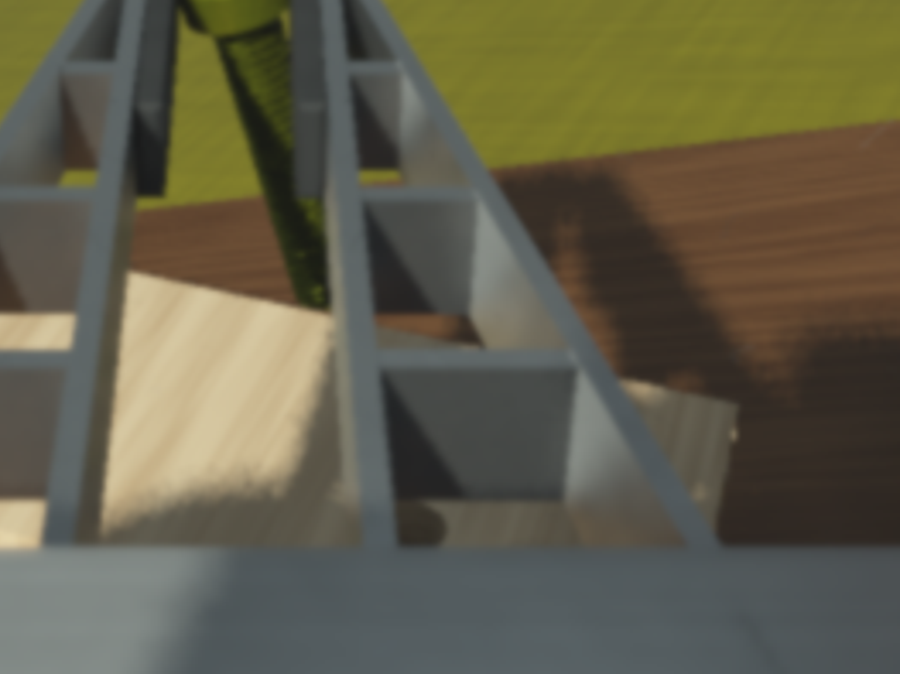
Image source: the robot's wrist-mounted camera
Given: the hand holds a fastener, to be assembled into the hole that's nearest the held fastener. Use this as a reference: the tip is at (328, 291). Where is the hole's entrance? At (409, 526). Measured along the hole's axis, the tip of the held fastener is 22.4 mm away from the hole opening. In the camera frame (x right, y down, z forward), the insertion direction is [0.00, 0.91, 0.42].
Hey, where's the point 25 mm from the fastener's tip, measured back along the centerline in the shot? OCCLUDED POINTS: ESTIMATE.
(252, 46)

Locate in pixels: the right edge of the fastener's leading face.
(360, 285)

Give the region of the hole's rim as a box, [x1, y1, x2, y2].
[371, 501, 447, 553]

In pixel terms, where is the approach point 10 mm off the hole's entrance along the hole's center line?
(413, 438)

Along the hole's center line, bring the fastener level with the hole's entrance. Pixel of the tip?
(324, 493)

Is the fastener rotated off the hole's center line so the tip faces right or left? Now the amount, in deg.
right, 15°

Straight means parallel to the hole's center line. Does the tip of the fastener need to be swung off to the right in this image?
No.

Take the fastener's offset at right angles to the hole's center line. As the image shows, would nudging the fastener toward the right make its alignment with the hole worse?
No

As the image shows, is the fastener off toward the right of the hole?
No

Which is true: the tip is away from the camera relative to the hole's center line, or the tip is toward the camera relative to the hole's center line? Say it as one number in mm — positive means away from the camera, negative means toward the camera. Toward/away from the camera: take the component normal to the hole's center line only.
3.8

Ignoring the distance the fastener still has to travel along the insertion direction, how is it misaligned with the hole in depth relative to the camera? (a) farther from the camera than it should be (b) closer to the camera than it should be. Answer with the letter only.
a

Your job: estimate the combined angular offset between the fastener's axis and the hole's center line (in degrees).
15°
